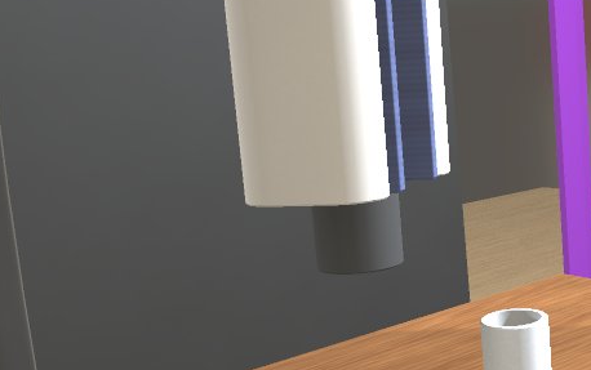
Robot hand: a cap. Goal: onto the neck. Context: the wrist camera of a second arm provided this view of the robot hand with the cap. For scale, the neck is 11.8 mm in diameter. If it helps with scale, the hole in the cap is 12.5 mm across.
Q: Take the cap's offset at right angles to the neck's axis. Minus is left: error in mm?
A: -25.8 mm

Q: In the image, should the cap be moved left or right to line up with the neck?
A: Right

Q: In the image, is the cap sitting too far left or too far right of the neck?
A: Left

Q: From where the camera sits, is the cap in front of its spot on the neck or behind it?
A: behind

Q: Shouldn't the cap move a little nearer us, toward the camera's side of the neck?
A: Yes

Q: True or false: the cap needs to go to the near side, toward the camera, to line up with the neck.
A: True
